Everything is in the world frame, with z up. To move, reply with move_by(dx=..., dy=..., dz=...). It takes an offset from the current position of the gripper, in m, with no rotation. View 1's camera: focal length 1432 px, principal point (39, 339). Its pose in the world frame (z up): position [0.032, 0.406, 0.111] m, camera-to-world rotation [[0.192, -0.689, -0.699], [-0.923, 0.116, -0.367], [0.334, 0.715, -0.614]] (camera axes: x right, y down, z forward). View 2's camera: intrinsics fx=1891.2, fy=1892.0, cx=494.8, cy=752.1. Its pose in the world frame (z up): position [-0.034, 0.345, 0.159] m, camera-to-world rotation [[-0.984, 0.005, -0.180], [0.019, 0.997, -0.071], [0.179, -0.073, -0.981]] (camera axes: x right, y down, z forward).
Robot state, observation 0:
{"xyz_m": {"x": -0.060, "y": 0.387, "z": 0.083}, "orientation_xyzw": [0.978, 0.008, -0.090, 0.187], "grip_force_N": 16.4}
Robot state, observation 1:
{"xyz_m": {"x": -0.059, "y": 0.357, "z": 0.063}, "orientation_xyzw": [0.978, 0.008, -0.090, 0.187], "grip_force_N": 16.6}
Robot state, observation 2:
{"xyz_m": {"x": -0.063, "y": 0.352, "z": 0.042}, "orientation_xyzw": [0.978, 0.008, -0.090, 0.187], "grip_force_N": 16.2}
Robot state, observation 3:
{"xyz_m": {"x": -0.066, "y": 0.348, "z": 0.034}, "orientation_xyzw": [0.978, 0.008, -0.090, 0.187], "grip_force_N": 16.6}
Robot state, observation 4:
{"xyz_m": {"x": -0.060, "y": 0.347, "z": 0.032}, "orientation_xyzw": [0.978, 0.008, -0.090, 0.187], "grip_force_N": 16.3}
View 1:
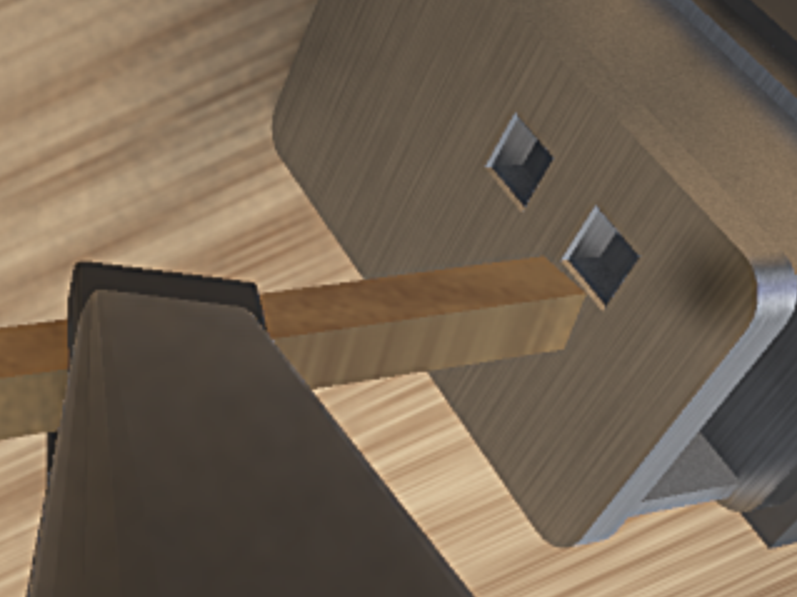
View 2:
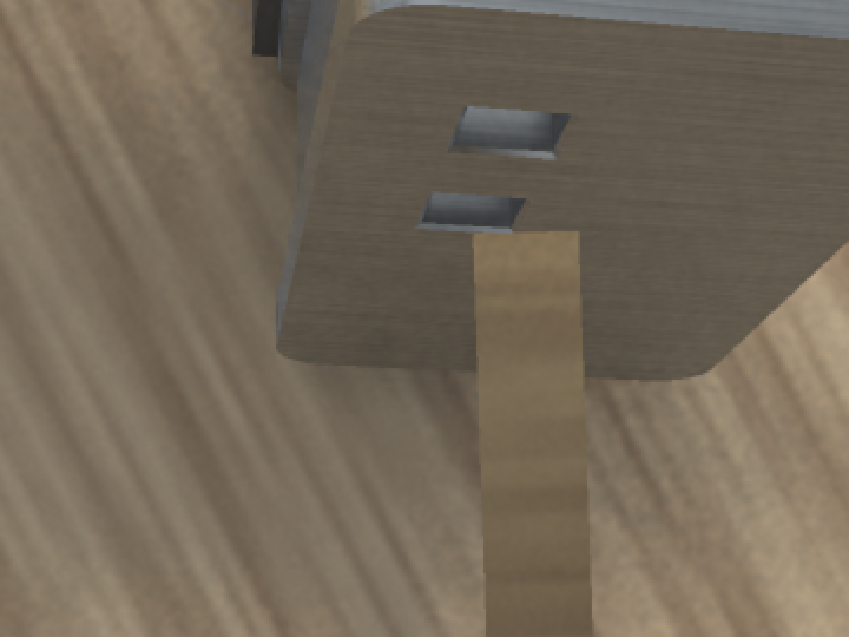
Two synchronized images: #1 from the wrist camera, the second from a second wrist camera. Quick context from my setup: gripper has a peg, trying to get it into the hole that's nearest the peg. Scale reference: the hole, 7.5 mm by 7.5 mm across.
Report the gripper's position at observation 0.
{"x": -0.060, "y": 0.387, "z": 0.083}
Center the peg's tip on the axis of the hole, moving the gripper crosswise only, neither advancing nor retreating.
move_by(dx=0.000, dy=0.000, dz=-0.006)
